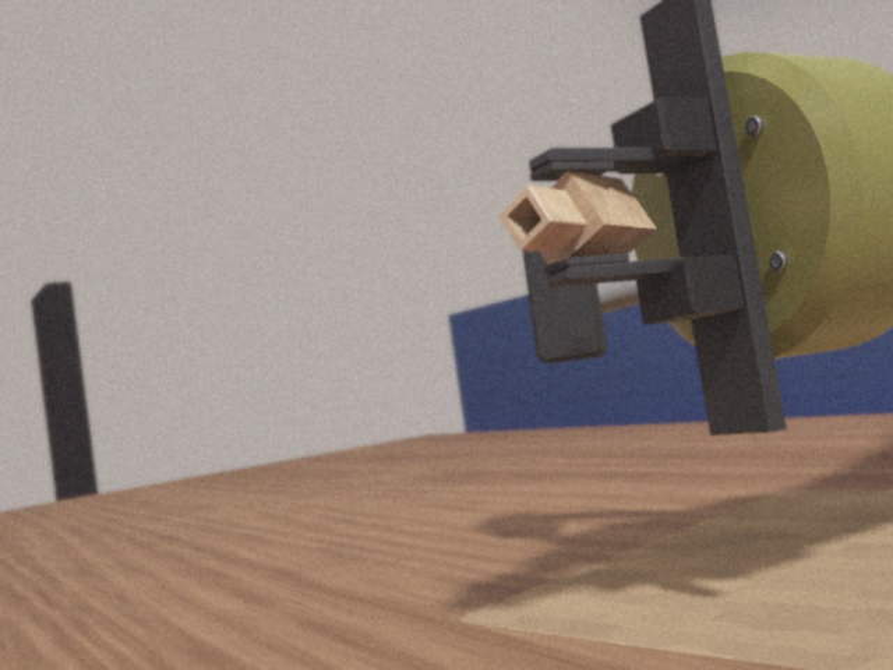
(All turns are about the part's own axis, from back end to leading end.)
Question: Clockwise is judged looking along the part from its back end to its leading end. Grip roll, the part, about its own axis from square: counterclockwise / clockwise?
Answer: Clockwise

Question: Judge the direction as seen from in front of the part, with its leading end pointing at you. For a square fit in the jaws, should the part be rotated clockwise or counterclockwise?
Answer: Clockwise

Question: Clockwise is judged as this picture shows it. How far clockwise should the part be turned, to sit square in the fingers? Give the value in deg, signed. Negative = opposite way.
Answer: 26
